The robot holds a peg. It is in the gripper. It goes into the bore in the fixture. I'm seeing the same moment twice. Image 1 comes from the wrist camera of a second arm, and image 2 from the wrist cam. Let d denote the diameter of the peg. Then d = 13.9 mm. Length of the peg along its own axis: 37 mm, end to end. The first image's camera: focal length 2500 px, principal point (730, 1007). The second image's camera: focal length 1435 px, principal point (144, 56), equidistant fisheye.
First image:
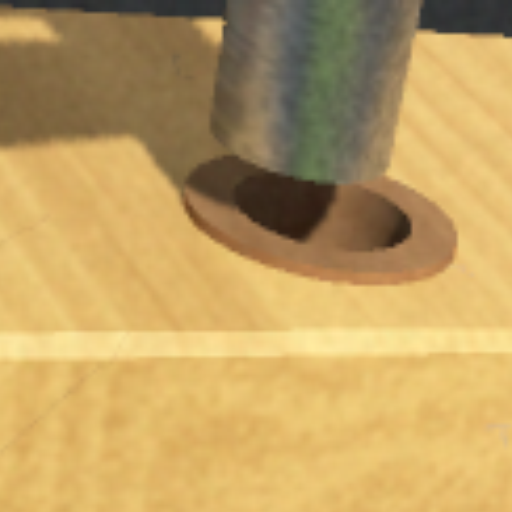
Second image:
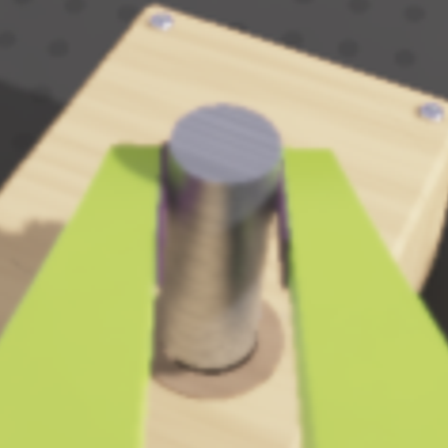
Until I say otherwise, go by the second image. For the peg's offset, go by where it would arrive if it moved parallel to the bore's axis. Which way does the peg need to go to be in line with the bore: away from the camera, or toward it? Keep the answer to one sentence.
It needs to go away from the camera.

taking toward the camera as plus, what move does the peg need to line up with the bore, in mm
-3.2 mm
